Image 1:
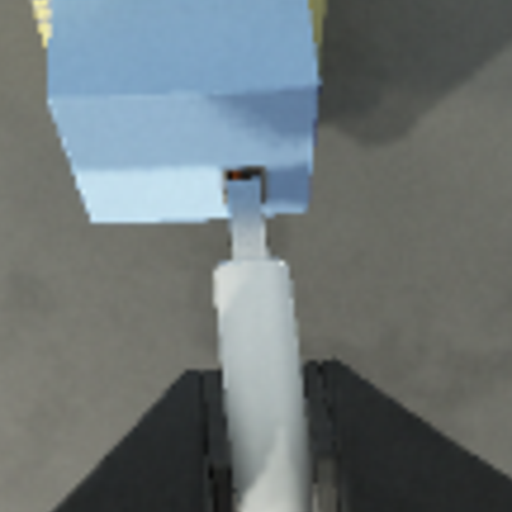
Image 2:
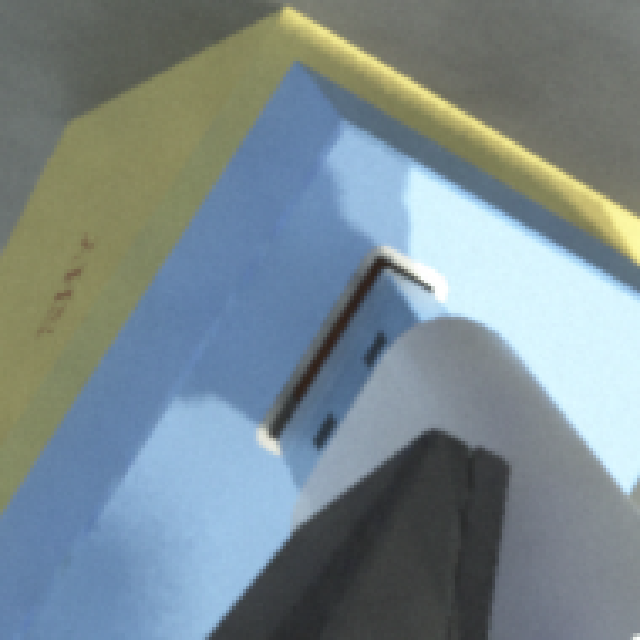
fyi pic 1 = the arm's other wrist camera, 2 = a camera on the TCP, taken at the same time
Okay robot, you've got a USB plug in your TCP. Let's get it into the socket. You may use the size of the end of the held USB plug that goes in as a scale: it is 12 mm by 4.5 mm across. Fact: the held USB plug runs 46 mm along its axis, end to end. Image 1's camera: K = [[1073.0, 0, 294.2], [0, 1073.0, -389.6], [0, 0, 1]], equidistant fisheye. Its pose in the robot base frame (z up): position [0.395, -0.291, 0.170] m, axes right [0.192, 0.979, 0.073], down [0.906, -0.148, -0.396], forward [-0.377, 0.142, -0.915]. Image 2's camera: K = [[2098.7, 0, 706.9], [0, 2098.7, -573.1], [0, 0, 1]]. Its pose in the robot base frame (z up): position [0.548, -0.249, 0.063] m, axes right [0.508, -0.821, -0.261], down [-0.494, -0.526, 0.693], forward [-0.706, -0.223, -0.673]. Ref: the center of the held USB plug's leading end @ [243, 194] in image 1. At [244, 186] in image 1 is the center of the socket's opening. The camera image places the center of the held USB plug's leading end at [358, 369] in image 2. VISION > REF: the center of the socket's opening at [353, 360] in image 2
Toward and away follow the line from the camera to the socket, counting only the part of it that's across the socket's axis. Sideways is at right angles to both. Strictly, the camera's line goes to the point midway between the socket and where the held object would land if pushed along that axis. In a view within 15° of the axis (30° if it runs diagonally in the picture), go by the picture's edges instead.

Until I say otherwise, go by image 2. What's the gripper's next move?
It's lined up and straight, so slide it straight in.
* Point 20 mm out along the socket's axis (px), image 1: [257, 323]
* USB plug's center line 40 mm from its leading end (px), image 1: [273, 480]
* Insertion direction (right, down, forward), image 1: [-0.11, -0.59, 0.80]
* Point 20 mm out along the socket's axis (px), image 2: [436, 504]
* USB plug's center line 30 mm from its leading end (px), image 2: [498, 610]
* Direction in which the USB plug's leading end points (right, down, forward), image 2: [-0.38, 0.02, 0.92]
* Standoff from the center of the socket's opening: 1.3 mm
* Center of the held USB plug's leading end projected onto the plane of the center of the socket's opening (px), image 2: [354, 361]
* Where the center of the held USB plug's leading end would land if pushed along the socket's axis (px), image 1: [243, 186]
